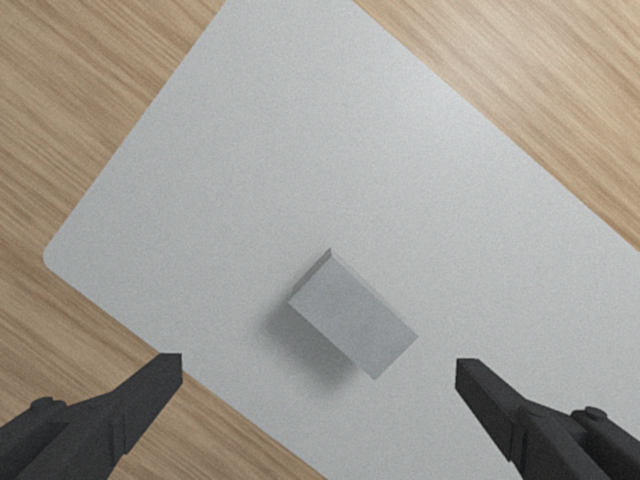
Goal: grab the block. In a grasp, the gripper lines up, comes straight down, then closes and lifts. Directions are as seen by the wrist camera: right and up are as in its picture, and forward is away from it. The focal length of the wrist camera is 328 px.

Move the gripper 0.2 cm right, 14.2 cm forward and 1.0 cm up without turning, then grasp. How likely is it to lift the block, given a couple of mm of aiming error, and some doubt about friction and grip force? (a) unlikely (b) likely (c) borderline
c

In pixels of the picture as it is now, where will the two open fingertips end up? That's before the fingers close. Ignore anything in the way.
(259, 285) and (384, 288)

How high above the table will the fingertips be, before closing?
1.1 cm

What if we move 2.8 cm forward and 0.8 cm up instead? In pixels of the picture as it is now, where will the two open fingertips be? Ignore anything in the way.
(208, 327) and (429, 331)

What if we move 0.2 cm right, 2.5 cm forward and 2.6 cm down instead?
(209, 406) and (435, 410)

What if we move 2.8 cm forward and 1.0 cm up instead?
(208, 321) and (429, 325)

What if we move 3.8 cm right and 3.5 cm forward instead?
(293, 339) and (505, 343)
